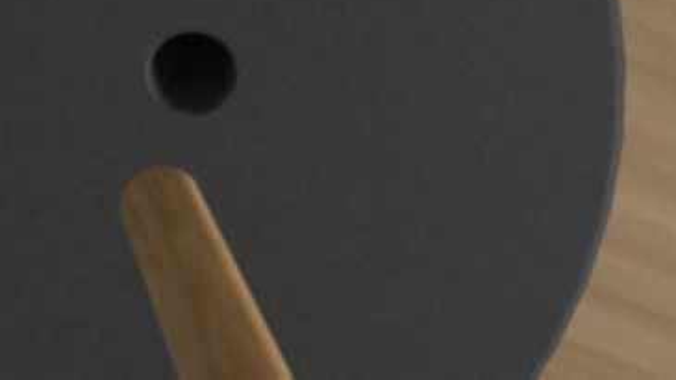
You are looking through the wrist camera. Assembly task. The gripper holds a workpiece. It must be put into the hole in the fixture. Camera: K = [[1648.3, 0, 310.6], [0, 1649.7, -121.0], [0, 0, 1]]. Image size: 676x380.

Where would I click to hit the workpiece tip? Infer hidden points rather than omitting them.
(160, 203)
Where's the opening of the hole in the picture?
(191, 73)
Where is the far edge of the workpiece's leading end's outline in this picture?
(157, 240)
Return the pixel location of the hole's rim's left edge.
(149, 69)
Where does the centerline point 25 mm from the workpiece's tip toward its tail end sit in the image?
(219, 344)
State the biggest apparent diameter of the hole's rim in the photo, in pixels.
85 px
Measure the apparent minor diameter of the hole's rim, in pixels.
79 px
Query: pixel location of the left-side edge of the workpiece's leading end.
(121, 202)
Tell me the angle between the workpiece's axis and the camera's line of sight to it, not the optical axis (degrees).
21.2 deg
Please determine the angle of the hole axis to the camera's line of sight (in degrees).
20.8 deg
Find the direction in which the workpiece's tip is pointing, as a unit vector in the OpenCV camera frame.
[-0.23, -0.15, 0.96]
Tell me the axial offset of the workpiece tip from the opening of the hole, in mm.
23.1 mm
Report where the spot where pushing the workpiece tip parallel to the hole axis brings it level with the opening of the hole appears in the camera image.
(173, 89)
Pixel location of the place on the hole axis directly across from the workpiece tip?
(181, 184)
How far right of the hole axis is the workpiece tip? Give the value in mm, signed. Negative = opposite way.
-1.4
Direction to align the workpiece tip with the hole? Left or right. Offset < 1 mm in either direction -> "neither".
Right
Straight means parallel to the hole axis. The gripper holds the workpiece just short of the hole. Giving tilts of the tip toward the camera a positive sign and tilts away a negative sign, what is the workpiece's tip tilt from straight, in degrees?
-6.5°
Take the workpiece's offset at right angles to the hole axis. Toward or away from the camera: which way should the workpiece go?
Toward the camera
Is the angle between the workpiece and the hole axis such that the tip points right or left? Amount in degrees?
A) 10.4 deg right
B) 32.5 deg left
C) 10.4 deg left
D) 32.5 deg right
C
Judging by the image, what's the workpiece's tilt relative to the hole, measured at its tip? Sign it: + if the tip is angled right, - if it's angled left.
-10.4°
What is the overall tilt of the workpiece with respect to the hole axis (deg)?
12.3 deg
